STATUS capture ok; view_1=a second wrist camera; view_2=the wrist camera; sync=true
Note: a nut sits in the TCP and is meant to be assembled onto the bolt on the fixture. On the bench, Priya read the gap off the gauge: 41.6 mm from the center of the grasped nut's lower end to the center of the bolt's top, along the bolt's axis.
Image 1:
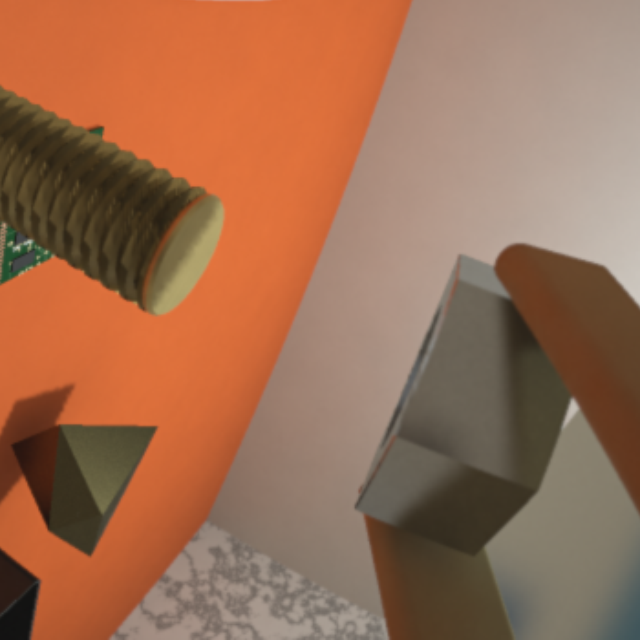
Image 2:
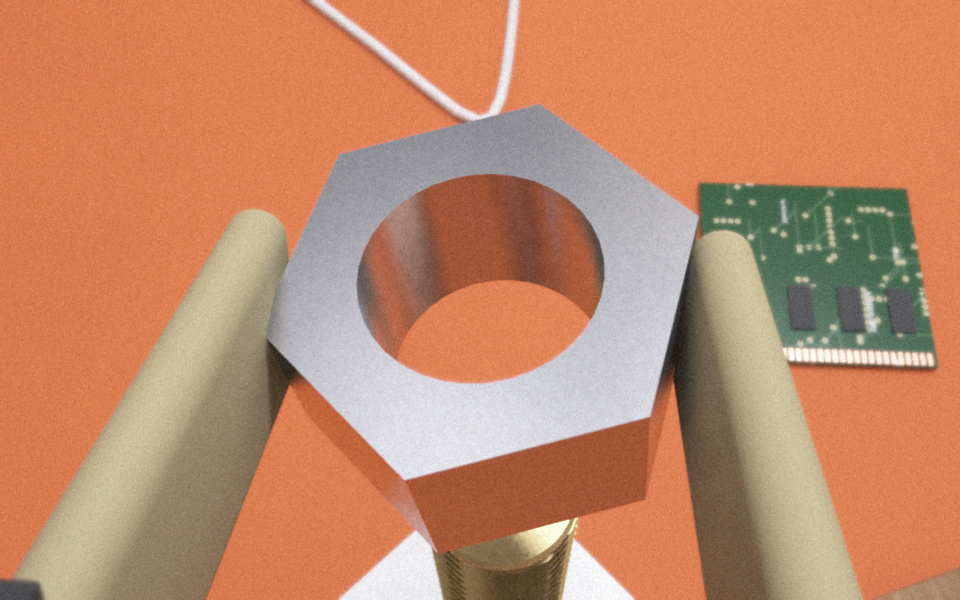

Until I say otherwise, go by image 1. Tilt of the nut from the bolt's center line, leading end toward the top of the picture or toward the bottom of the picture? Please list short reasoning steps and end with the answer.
Leading end at (411, 377)
20 mm back along its center line: (526, 422)
If it were straight, that would be at (520, 433)
The difference has a component of 13.0 px toward the top of the picture
At about 6.47 px/mm, that's 13.0 / 6.47 = 2.0 mm
Its rear end leans asin(2.0 / 20) = 6° that way, so its leading end points toward the bottom of the picture
Answer: down

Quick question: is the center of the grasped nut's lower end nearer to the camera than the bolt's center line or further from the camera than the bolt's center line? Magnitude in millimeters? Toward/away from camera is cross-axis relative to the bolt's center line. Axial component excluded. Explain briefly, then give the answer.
Image 1: leading end at (411, 377), bolt at (189, 258)
Image 2: leading end at (499, 370), bolt at (501, 490)
Let g be the gap along the axis, d the offset away from image 1's camera, and s the offset downward in image 1
s ≈ 0.0 mm
In image 1 it looks 39.3 mm out along the axis: 0.95 g + 0.32 d = 39.3
In image 2 it looks 13.5 mm out along the axis: 0.32 g + 0.76 d - 0.57 s = 13.5
Solving: g = 41.2 mm, d = 0.4 mm
Answer: further, 0.4 mm
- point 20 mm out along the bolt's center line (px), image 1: (293, 314)
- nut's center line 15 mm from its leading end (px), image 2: (485, 301)
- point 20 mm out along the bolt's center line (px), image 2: (500, 440)
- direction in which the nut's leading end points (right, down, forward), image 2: [0.12, 0.53, 0.84]
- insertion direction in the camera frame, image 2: [0.03, 0.49, 0.87]
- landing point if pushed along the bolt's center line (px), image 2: (501, 490)
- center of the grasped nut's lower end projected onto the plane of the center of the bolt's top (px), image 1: (189, 258)
